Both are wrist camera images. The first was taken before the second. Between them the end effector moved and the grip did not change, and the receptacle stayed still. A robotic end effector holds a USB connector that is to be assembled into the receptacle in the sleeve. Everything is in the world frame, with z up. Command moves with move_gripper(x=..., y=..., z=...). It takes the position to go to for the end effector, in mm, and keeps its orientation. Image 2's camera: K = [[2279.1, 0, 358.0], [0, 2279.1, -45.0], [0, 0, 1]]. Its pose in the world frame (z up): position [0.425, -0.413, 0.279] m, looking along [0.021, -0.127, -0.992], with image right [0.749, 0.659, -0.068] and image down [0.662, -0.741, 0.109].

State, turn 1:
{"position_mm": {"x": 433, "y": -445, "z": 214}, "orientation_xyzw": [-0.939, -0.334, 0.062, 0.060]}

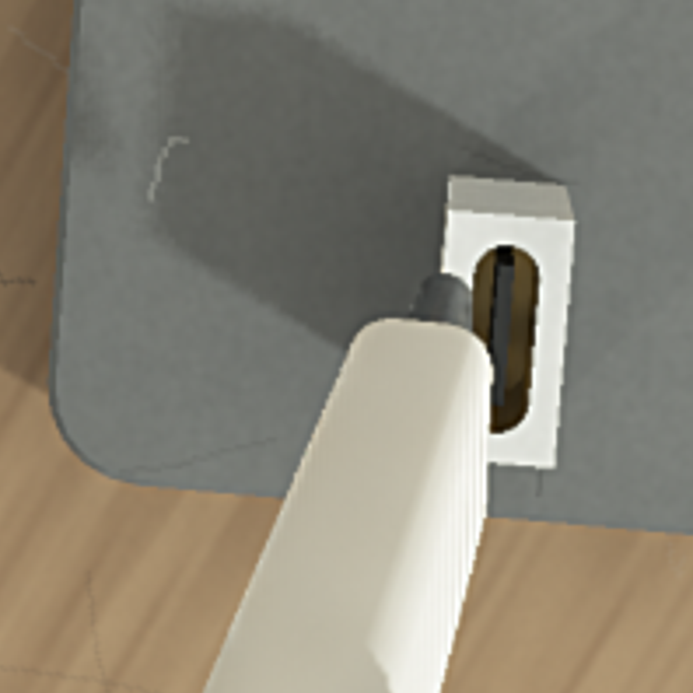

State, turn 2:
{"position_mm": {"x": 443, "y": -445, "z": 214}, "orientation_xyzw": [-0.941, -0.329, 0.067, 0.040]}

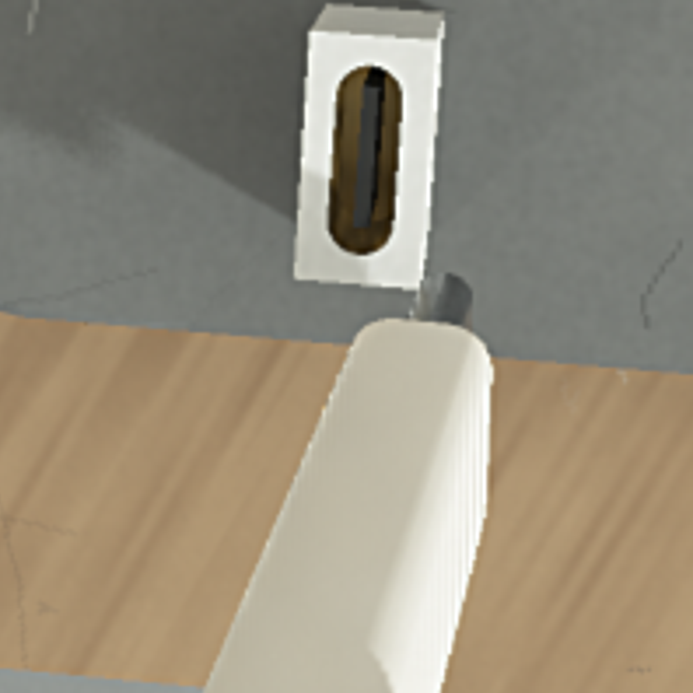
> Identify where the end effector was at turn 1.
{"x": 433, "y": -445, "z": 214}
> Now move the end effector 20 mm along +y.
move_gripper(x=443, y=-425, z=214)
